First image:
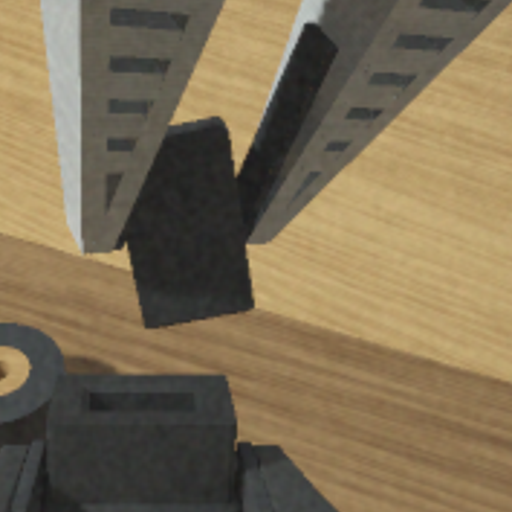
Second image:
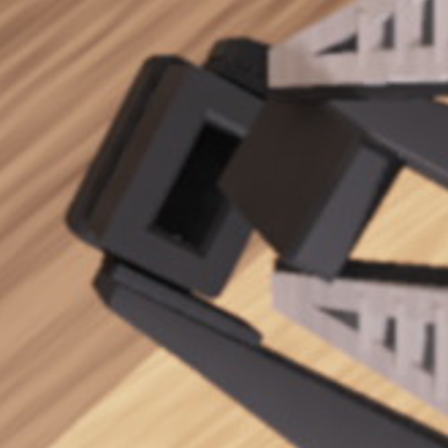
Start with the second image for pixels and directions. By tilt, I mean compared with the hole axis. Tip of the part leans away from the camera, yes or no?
No

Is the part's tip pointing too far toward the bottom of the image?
No

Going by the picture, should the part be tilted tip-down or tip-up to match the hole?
tip-down

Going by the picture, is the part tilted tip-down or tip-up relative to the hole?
tip-up

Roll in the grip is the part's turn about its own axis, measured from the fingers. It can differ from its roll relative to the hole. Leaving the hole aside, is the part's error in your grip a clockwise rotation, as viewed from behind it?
Yes

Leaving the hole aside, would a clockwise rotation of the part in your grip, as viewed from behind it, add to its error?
Yes

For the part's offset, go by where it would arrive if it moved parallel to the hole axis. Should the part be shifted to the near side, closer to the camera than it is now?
Yes

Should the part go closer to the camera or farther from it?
Closer

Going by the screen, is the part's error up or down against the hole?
The error is up on the screen.
